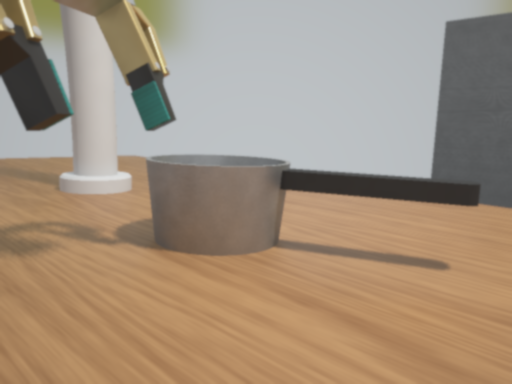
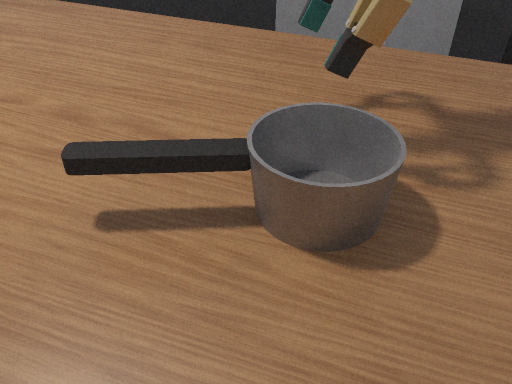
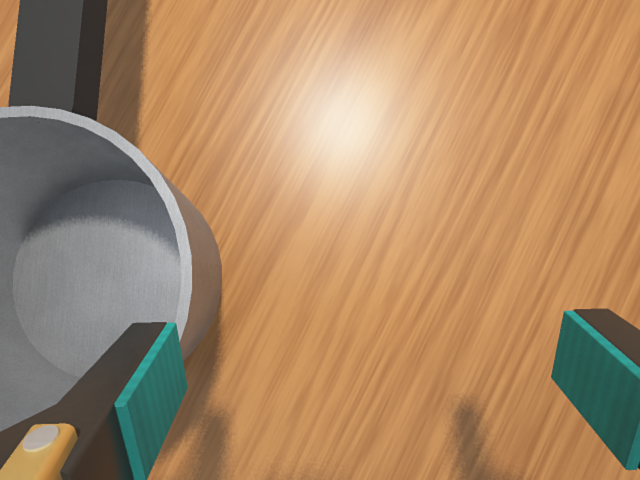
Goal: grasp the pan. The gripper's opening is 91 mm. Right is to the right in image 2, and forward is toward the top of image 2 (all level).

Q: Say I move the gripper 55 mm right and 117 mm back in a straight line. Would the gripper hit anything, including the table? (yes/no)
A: no
